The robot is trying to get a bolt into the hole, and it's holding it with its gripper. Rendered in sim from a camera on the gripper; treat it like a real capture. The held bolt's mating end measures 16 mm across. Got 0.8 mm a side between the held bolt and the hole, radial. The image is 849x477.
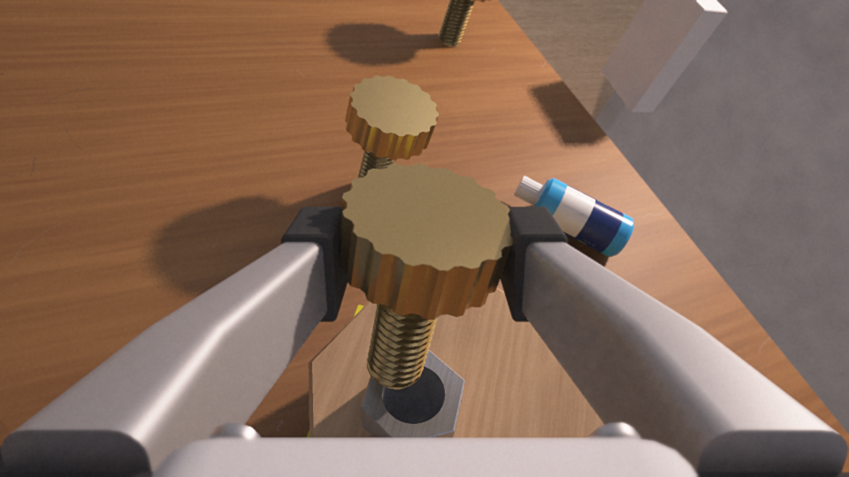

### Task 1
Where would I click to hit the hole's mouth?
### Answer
(413, 393)
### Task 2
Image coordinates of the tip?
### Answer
(394, 366)
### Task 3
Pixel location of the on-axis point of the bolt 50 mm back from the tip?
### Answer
(426, 226)
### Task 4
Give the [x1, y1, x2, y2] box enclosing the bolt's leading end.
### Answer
[368, 346, 419, 388]
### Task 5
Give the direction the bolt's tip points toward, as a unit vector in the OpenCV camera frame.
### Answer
[-0.18, 0.77, 0.61]
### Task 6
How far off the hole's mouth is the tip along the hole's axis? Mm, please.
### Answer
3.7 mm
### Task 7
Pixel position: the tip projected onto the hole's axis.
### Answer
(413, 387)
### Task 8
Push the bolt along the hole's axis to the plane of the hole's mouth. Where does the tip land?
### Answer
(394, 373)
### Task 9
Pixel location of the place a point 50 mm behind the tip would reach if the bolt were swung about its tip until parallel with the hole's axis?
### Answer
(392, 251)
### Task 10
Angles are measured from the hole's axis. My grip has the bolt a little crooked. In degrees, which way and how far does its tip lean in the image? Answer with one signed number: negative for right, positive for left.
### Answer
9°
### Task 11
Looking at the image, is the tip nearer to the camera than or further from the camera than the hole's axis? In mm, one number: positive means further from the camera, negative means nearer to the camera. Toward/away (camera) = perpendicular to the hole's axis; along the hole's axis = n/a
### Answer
6.1
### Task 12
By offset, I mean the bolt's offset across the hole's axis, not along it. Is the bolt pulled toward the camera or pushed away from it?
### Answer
pushed
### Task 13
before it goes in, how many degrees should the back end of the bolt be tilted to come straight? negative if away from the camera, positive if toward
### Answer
+10°
